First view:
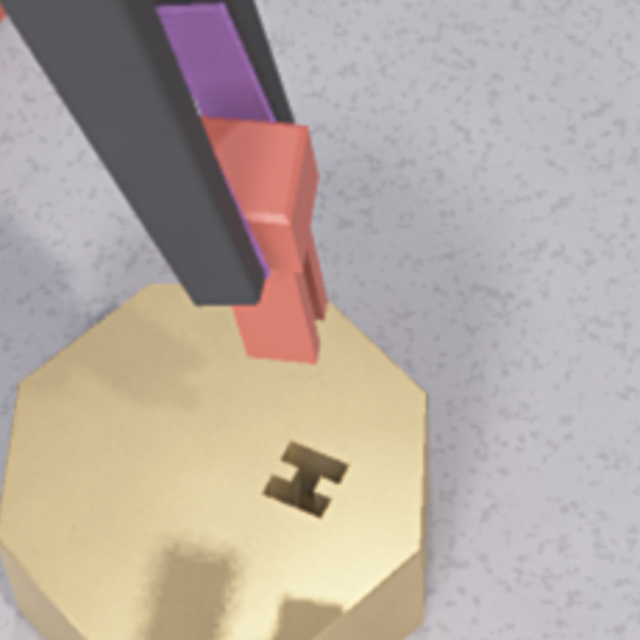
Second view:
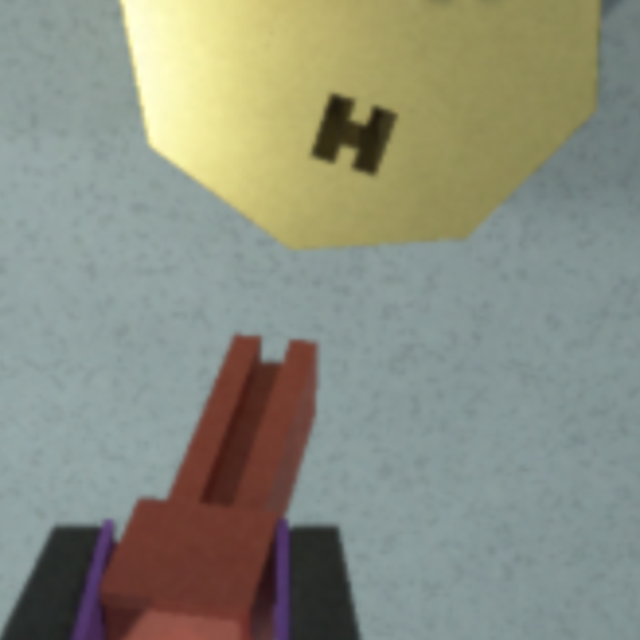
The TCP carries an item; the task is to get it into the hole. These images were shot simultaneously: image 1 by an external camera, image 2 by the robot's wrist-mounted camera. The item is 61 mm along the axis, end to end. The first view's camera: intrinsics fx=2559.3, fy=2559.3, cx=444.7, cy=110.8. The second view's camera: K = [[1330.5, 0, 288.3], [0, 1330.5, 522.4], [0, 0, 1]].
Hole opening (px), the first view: (306, 478)
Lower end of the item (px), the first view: (288, 330)
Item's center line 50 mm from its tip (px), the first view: (252, 199)
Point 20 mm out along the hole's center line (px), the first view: (300, 431)
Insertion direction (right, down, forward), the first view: [0.01, 0.57, 0.82]
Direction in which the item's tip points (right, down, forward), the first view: [0.06, 0.48, 0.87]
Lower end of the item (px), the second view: (277, 370)
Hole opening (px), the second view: (353, 135)
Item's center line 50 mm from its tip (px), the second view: (198, 597)
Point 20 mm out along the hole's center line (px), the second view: (350, 185)
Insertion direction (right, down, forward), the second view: [0.07, -0.66, 0.75]
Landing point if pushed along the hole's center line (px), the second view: (307, 146)
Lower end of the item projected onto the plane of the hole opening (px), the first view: (310, 520)

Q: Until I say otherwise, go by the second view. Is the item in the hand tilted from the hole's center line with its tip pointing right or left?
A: Right

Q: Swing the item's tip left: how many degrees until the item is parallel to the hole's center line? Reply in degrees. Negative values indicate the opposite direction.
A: 7

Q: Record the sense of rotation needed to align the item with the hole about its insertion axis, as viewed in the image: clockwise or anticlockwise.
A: clockwise

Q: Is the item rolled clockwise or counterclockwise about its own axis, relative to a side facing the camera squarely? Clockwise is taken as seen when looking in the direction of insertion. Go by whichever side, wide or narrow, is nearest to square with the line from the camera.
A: Counterclockwise

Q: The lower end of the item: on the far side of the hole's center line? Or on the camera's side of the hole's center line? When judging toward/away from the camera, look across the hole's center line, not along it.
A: Far side

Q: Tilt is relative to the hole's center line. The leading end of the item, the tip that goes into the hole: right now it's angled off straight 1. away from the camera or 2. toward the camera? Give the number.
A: 1

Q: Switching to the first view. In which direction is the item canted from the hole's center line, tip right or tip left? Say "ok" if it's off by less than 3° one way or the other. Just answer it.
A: Right

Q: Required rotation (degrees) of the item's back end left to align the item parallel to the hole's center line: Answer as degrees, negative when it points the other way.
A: -4
